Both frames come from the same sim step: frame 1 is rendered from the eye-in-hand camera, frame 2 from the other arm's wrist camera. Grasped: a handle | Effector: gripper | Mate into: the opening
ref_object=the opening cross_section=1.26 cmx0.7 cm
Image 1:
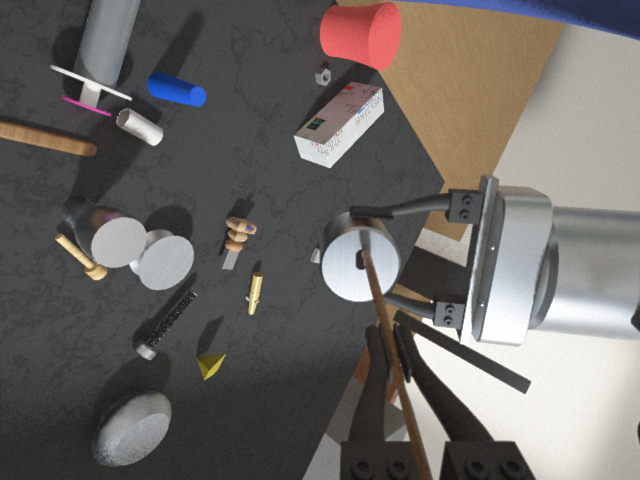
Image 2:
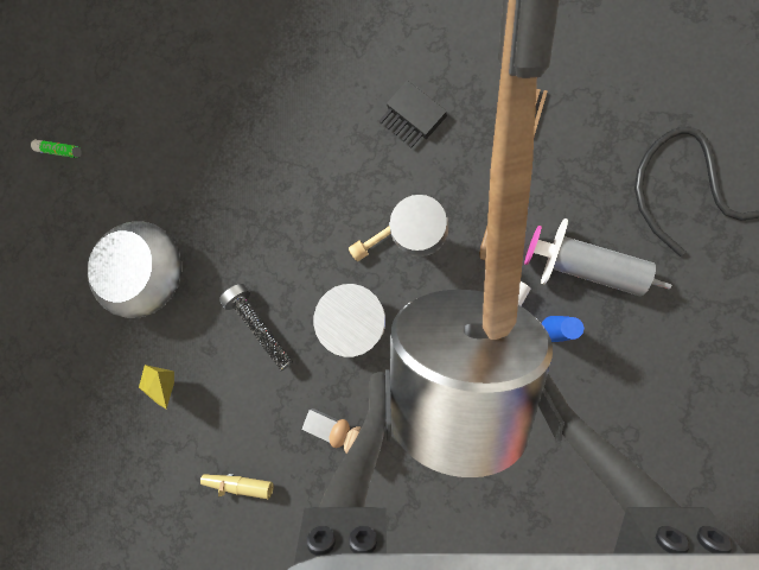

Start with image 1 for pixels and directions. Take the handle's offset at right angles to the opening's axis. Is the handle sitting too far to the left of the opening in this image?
No
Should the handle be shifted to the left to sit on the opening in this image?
Yes
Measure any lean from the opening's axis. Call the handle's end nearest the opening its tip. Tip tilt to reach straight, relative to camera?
5° away from the camera.
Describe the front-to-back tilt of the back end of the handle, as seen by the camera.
Leaning away from the camera
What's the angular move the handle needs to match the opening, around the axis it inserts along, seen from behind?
20 degrees clockwise
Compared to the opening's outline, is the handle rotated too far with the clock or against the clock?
against
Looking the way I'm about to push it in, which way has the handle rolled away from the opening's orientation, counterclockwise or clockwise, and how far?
Counterclockwise, 20°.
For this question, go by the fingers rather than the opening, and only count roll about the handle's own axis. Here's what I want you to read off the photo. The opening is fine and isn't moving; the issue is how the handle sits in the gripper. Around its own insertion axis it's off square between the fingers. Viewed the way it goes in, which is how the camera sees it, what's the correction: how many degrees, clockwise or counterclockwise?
20 degrees clockwise
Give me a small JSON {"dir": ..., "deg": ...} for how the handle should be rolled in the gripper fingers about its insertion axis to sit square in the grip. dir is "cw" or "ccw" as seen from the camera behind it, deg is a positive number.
{"dir": "cw", "deg": 20}
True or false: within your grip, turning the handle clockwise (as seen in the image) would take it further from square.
False
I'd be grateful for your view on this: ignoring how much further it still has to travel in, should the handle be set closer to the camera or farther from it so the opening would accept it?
farther
